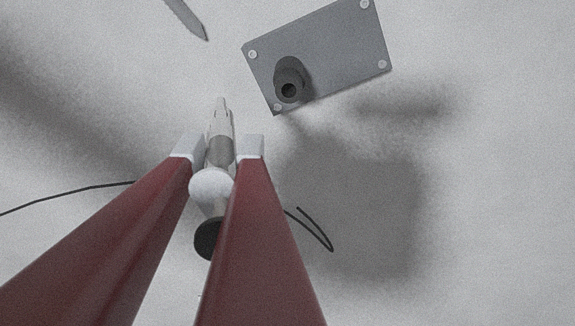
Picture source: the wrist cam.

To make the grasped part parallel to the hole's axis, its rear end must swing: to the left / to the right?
Left

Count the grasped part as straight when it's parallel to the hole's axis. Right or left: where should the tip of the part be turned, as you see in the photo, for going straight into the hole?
right

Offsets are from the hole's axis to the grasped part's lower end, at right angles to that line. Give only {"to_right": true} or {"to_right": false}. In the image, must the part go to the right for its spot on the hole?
{"to_right": true}

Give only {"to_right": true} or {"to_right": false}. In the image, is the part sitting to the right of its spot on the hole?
{"to_right": false}

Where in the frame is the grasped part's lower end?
[220, 101]

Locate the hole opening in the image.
[288, 90]

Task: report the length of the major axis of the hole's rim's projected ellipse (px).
15

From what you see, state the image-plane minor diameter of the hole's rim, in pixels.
15

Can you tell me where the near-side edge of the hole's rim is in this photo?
[291, 83]

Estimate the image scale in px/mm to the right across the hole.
1.9

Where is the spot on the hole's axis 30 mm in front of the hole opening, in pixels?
[288, 111]

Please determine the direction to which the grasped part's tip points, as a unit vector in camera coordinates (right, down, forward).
[-0.17, -0.49, 0.85]

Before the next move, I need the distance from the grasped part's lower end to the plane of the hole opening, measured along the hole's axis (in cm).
2.10

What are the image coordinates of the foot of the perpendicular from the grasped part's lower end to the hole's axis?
[288, 104]

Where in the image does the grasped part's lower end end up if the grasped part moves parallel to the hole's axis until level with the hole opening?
[228, 87]
